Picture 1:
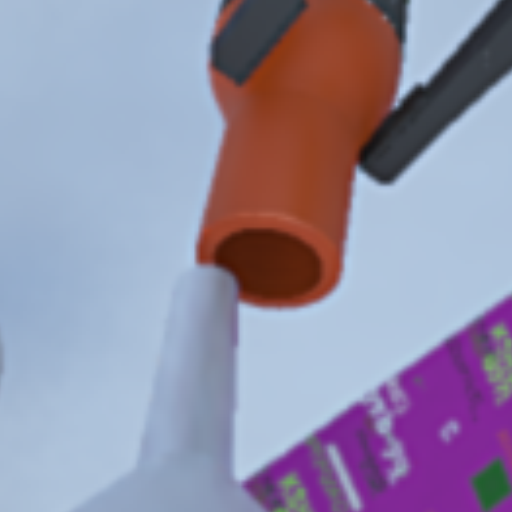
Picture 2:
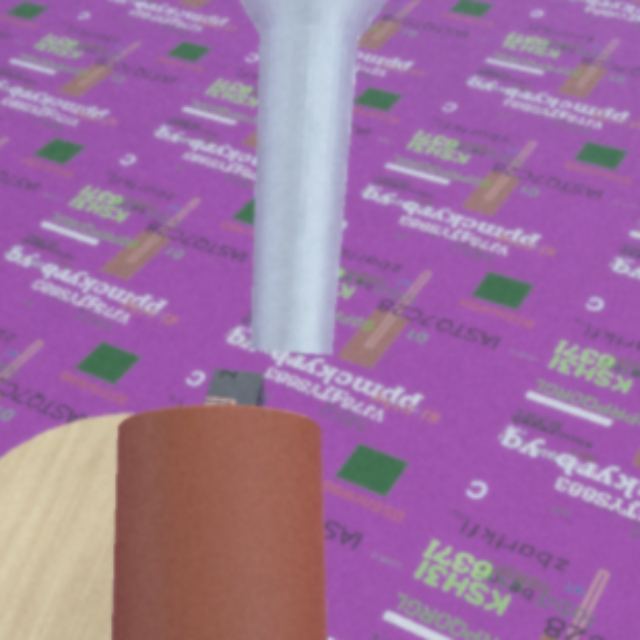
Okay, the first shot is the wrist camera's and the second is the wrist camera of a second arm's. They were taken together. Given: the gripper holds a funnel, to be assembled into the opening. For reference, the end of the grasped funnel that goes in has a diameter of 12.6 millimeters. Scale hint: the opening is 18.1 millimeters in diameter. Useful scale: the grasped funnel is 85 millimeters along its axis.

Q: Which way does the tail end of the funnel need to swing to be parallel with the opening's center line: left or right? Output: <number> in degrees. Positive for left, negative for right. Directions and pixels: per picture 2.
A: 4

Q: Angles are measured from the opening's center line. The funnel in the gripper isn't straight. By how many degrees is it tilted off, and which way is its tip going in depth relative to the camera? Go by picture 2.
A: 15°, tip away from the camera

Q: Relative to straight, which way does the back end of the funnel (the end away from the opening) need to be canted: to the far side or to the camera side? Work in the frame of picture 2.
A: Far side

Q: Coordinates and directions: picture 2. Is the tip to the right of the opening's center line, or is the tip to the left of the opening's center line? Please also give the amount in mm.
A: 8.8 mm right

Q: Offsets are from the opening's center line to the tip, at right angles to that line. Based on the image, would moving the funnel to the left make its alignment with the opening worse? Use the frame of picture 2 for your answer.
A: No

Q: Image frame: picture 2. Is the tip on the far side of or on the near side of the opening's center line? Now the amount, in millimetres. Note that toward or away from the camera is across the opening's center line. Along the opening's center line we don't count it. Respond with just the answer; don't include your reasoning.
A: 2.3 mm to the far side

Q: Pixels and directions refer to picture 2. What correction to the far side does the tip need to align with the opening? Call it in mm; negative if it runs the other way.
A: -2.3

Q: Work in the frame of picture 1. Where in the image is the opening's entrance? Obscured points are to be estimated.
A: (268, 265)

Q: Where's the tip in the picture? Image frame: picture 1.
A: (206, 291)

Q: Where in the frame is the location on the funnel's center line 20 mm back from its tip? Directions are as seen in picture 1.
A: (196, 378)

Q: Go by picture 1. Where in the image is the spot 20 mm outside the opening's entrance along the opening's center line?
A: (249, 366)

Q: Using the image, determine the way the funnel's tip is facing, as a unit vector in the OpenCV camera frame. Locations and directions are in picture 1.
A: [-0.03, -0.60, 0.80]

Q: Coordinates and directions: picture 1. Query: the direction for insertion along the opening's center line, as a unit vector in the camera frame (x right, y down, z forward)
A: [0.10, -0.77, 0.63]

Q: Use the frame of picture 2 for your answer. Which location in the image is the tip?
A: (291, 351)

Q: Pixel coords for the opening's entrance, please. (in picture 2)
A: (219, 426)

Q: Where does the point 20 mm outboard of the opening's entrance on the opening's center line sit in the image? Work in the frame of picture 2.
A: (219, 268)

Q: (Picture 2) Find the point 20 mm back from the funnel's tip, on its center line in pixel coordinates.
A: (300, 191)

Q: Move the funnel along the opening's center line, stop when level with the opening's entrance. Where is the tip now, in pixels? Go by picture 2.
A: (292, 430)

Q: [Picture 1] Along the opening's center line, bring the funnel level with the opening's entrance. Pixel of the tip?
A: (217, 243)
